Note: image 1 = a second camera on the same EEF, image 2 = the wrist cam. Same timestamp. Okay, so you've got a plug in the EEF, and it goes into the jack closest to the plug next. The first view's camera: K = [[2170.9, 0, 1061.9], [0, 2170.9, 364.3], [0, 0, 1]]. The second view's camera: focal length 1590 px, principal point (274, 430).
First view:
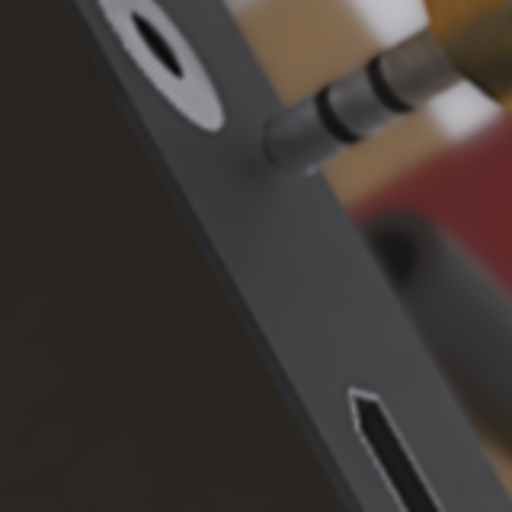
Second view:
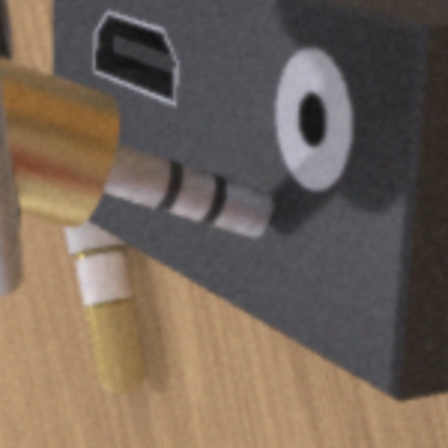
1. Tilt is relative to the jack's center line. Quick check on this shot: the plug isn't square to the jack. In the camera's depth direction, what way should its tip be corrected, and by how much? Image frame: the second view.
Away from the camera, 4°
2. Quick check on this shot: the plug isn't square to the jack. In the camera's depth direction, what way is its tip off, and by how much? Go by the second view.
Toward the camera, 4°
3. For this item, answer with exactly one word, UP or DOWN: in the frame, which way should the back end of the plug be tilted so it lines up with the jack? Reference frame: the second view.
DOWN
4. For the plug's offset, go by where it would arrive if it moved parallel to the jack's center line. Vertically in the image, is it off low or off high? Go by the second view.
Low
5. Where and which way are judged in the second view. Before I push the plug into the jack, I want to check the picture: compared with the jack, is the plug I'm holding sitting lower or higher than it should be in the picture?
lower
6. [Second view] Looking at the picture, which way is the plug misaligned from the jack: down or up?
Down
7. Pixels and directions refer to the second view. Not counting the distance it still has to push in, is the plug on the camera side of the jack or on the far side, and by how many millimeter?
On the far side, 6.4 mm.
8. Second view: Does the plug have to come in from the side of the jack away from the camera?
Yes
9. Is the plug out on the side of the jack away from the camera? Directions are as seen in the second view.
Yes
